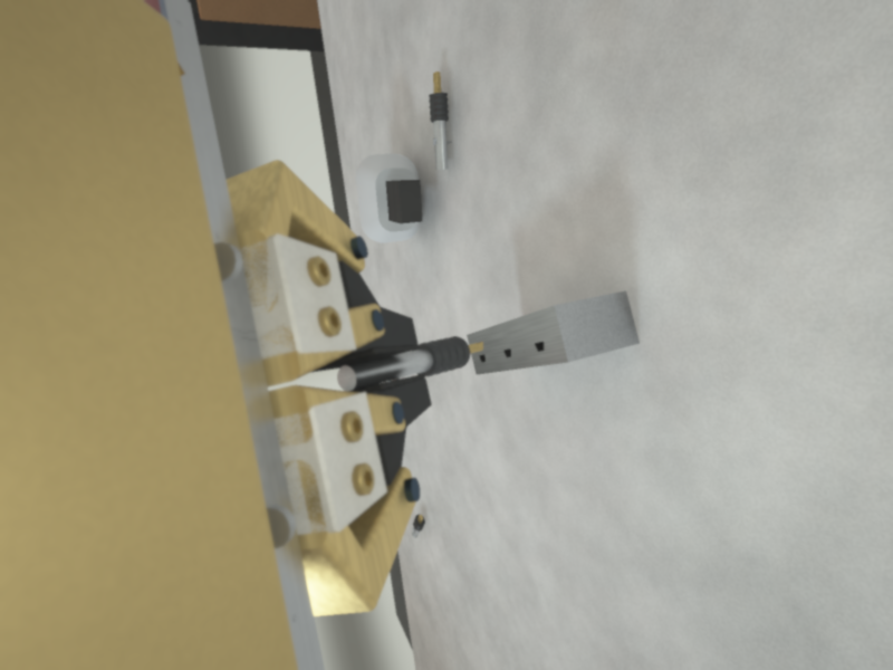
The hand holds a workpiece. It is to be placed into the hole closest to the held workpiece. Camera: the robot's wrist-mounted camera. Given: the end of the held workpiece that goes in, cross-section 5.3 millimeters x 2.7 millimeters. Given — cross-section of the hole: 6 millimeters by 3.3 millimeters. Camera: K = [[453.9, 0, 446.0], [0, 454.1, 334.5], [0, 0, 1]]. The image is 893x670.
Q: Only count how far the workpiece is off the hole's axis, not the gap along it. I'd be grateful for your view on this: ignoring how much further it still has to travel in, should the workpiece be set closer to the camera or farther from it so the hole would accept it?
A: farther
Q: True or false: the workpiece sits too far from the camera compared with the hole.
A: False
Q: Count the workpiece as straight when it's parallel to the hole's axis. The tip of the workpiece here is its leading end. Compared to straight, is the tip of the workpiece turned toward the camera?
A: No
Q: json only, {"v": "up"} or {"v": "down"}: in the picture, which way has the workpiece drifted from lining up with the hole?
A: {"v": "up"}
